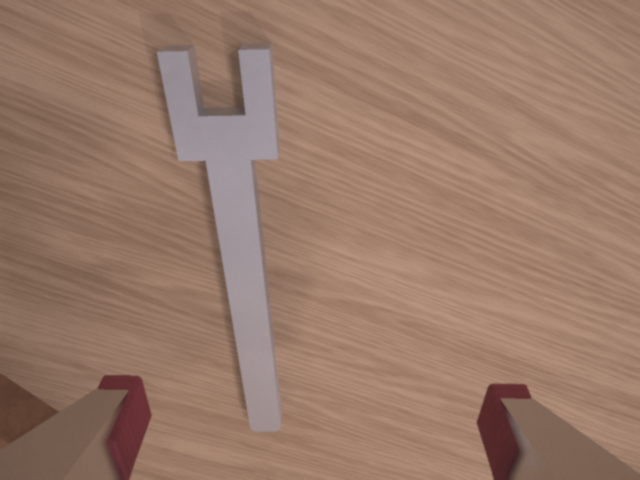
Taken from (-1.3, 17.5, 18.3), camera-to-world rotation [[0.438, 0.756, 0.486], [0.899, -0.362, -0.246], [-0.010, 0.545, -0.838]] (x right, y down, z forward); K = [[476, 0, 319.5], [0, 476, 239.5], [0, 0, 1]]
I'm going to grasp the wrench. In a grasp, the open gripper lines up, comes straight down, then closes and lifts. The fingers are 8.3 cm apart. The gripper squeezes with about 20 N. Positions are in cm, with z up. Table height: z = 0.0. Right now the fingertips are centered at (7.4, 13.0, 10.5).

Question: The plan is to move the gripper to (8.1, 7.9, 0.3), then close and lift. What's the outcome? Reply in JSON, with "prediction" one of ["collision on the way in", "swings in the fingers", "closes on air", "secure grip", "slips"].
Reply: {"prediction": "secure grip"}

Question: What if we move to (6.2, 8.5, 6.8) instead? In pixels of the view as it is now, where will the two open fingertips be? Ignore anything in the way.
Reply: (49, 320) and (304, 326)
